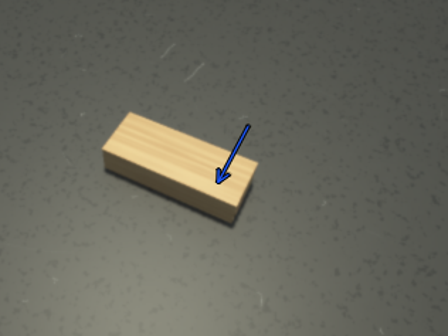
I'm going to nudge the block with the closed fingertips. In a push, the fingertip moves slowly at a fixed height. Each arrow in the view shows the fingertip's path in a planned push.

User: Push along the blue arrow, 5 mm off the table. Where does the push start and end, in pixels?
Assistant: From (248, 126) to (218, 182)

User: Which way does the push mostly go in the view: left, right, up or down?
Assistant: down

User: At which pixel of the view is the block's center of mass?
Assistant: (178, 165)

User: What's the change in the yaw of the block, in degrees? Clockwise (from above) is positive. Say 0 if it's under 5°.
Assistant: 39
